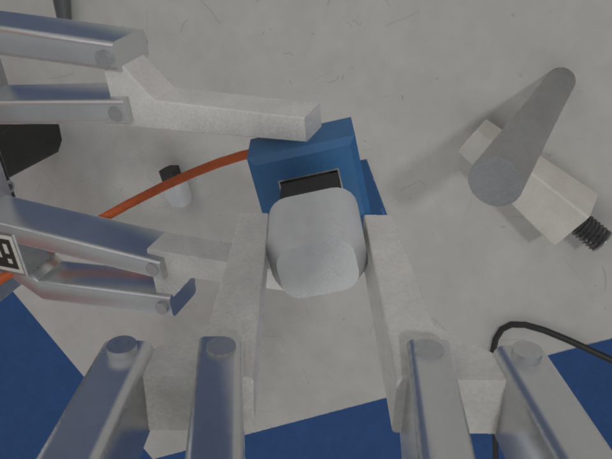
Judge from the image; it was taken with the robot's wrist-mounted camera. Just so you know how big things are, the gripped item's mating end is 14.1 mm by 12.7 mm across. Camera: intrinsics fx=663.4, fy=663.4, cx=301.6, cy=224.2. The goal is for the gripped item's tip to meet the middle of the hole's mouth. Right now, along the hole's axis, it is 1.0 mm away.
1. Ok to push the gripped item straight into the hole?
Yes. It's lined up and straight, so slide it straight in.
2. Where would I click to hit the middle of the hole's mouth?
[314, 199]
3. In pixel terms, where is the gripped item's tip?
[314, 200]
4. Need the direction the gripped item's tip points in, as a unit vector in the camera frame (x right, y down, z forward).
[0.00, -0.45, 0.89]
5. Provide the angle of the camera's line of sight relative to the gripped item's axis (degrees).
25°
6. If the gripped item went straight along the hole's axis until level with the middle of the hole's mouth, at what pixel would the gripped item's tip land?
[314, 199]
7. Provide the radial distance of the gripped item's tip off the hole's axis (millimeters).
0 mm
